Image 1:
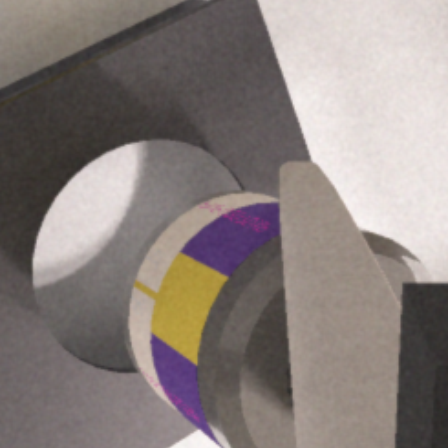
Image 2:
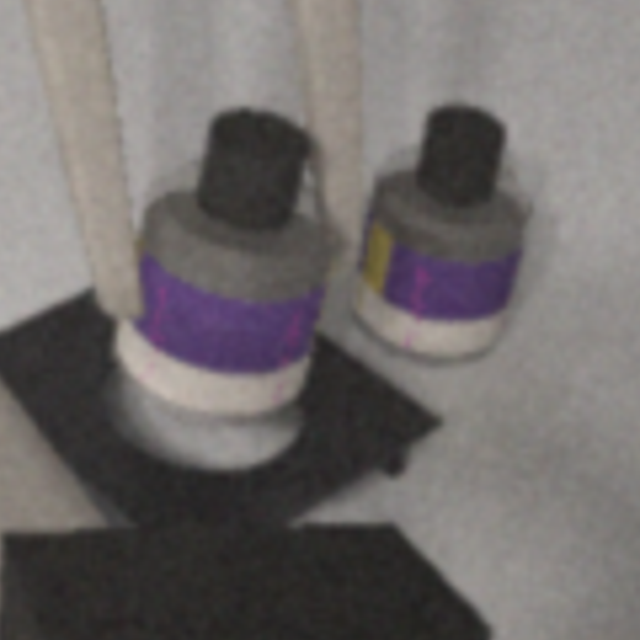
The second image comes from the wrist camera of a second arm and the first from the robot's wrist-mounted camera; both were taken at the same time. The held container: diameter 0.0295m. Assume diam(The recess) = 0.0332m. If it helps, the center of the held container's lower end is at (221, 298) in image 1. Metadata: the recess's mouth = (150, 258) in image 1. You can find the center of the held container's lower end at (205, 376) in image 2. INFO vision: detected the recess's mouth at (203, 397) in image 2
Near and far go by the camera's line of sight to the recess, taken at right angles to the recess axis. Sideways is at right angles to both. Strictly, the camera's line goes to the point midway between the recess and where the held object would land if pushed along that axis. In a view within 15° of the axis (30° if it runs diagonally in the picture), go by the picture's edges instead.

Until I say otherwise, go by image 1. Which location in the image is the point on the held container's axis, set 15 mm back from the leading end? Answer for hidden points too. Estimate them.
(275, 328)
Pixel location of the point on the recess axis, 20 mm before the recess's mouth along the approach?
(213, 307)
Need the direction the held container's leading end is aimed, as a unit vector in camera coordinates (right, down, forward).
[-0.42, -0.11, 0.90]
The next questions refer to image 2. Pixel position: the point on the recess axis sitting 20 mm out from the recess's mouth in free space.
(217, 300)
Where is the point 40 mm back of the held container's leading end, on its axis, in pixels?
(256, 153)
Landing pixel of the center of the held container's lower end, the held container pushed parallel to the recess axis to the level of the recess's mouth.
(198, 425)
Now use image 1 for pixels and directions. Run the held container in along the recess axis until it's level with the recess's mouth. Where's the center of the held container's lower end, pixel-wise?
(189, 274)
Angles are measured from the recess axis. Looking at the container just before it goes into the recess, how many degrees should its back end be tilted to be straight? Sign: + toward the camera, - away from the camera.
-4.2°
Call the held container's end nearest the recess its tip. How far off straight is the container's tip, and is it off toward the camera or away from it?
4.2°, away from the camera
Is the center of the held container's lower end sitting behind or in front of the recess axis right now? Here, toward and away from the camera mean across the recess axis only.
Behind
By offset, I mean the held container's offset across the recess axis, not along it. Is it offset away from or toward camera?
Away
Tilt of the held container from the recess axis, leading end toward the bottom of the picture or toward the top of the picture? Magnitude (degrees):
Down, 3.4°
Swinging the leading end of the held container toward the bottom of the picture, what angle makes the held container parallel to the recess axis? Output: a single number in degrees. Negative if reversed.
-3.4
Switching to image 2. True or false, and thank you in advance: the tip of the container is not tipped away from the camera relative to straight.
True
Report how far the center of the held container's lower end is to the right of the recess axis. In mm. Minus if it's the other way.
-0.1
